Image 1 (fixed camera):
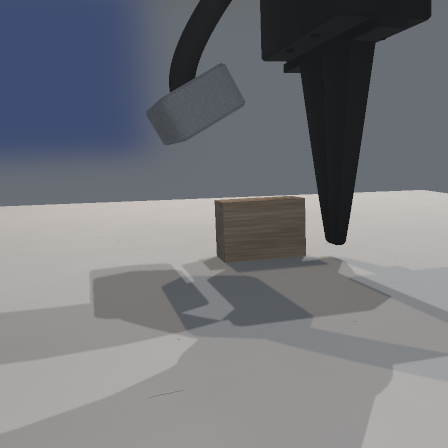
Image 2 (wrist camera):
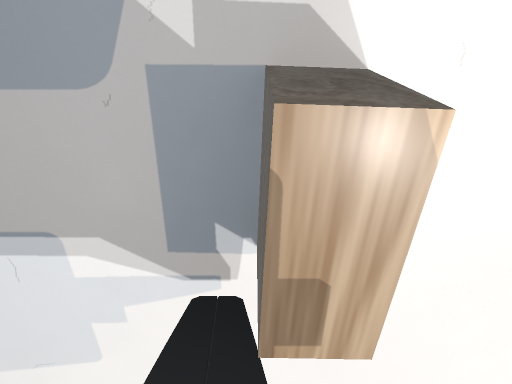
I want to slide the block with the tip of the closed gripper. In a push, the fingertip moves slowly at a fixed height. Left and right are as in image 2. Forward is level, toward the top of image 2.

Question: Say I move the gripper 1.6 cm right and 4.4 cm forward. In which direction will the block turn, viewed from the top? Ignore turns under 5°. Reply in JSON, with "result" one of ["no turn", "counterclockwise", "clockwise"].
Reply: {"result": "no turn"}
